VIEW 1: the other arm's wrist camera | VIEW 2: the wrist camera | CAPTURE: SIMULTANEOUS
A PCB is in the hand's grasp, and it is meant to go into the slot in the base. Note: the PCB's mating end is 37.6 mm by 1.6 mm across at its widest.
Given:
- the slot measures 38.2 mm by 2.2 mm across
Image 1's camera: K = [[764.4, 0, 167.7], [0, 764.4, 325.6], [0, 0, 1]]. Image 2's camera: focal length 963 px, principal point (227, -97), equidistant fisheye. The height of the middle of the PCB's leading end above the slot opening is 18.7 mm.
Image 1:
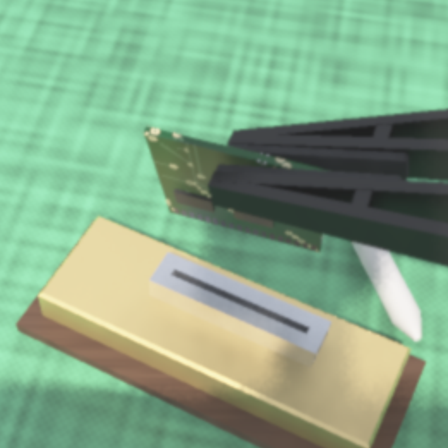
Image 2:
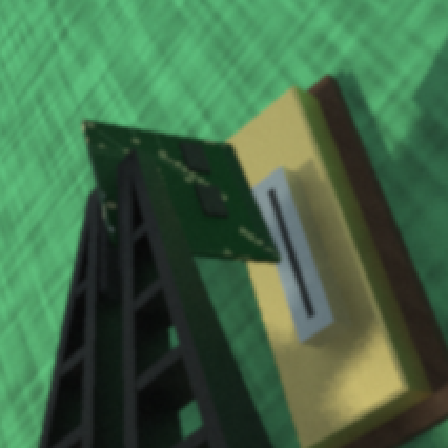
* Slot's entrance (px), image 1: (238, 300)
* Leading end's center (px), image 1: (244, 229)
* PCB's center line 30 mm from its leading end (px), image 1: (237, 171)
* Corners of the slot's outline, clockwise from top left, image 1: (174, 268), (310, 327), (306, 334), (170, 274)
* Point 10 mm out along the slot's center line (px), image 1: (242, 277)
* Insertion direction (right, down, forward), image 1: [-0.01, 0.53, 0.85]
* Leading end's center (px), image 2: (255, 201)
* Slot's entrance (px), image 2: (290, 250)
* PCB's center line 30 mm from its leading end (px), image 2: (133, 184)
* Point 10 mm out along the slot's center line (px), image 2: (262, 240)
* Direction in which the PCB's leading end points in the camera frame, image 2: [0.87, 0.25, 0.42]
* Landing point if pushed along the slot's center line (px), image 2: (307, 222)
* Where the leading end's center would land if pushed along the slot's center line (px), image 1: (237, 275)
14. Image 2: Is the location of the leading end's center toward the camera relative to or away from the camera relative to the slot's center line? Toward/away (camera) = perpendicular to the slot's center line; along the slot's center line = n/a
Toward
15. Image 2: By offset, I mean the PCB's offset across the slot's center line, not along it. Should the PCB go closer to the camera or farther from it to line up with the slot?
Farther
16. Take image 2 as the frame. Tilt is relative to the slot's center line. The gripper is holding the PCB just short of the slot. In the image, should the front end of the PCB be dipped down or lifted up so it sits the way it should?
down
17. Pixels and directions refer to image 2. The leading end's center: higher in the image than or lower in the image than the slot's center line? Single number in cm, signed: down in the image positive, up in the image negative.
-0.78
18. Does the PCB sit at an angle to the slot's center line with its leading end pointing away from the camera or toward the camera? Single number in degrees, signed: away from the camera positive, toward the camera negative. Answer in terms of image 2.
-12
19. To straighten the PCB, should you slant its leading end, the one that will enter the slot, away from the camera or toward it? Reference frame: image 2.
away
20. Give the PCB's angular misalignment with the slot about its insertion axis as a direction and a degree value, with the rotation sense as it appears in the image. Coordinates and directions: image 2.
anticlockwise 8 deg
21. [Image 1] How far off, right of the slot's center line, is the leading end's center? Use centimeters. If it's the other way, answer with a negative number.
-0.13
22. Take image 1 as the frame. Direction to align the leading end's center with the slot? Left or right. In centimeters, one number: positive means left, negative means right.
-0.13
